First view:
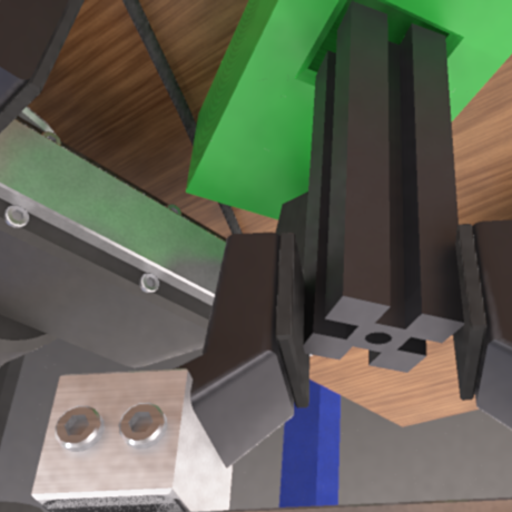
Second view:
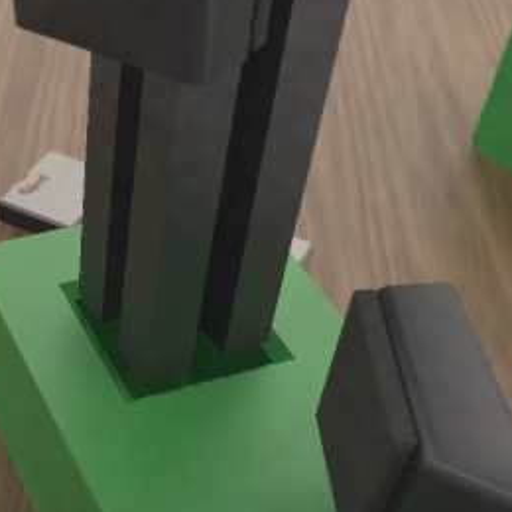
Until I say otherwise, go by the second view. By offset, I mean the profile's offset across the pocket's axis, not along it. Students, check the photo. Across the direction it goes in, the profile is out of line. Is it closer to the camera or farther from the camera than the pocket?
Farther
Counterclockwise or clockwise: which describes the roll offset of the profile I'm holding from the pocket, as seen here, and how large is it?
Counterclockwise, 4°.
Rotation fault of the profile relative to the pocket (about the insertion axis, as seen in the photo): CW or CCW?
CCW
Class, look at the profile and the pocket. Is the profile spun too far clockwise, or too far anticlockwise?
anticlockwise
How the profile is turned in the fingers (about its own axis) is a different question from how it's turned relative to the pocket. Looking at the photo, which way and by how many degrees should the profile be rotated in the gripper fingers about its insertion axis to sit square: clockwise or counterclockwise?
counterclockwise, 26°
